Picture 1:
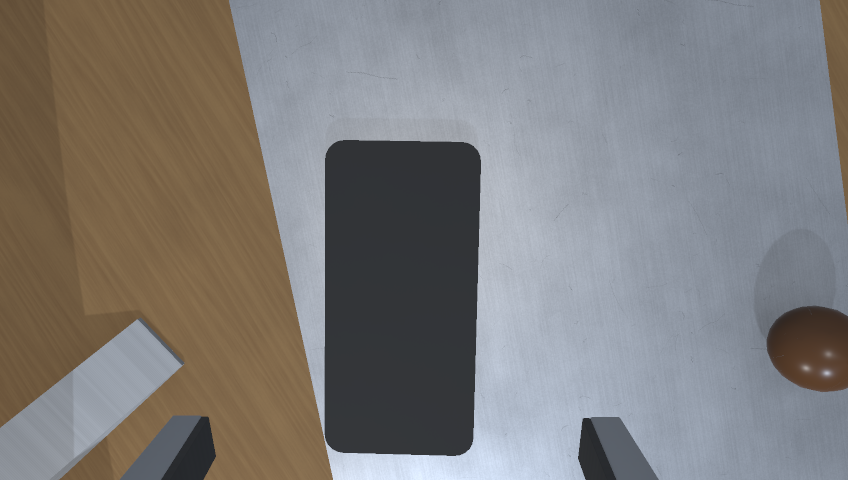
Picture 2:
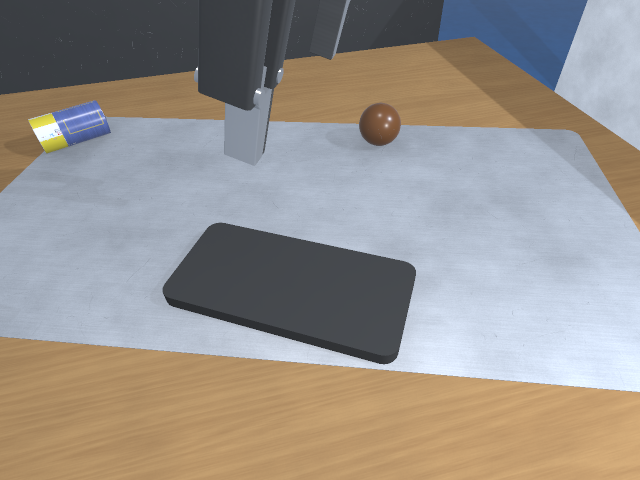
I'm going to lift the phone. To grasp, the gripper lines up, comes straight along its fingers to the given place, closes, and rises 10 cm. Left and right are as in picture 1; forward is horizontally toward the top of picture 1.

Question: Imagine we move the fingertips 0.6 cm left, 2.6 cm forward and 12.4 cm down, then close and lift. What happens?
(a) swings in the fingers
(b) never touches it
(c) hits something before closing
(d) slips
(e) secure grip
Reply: e

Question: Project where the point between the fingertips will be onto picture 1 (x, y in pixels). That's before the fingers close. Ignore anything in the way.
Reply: (403, 263)

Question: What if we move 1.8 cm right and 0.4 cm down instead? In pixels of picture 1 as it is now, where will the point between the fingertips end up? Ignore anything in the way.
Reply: (467, 429)

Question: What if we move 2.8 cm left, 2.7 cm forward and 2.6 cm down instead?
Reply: (307, 304)

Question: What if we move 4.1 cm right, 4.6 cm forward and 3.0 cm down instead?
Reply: (540, 240)

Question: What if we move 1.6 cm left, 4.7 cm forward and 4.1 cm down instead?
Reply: (354, 234)

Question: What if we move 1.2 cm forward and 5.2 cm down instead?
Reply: (406, 334)
